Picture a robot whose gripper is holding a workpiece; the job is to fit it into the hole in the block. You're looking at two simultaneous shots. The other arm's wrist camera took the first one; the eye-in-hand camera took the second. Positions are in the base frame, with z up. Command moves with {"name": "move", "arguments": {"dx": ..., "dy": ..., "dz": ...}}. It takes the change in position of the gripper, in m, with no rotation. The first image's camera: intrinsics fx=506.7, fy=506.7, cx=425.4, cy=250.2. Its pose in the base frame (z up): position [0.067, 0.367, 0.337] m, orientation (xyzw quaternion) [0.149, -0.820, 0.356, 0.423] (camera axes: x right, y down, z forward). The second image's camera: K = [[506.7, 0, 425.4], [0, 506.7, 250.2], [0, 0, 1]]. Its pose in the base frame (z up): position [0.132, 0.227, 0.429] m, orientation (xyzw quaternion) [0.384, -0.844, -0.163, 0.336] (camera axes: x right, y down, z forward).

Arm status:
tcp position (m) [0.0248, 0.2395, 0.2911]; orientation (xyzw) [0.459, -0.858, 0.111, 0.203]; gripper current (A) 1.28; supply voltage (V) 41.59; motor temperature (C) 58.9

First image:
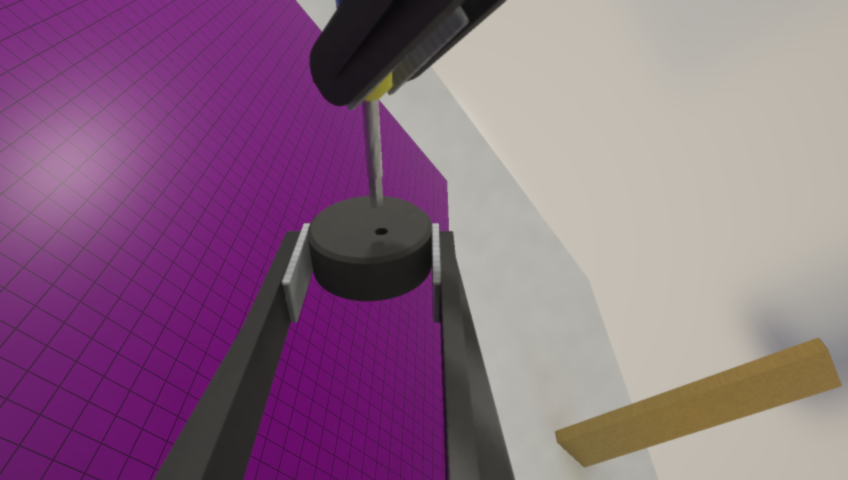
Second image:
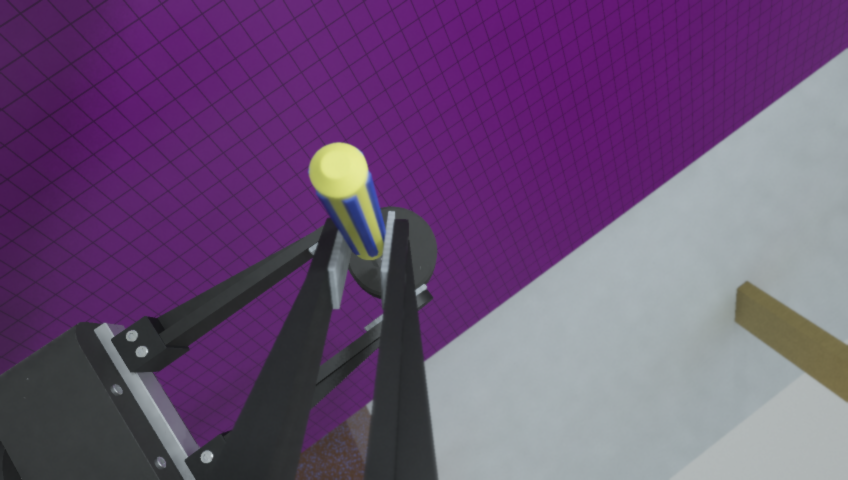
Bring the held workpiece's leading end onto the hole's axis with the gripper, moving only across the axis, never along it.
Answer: {"name": "move", "arguments": {"dx": -0.0009, "dy": -0.0035, "dz": 0.0002}}
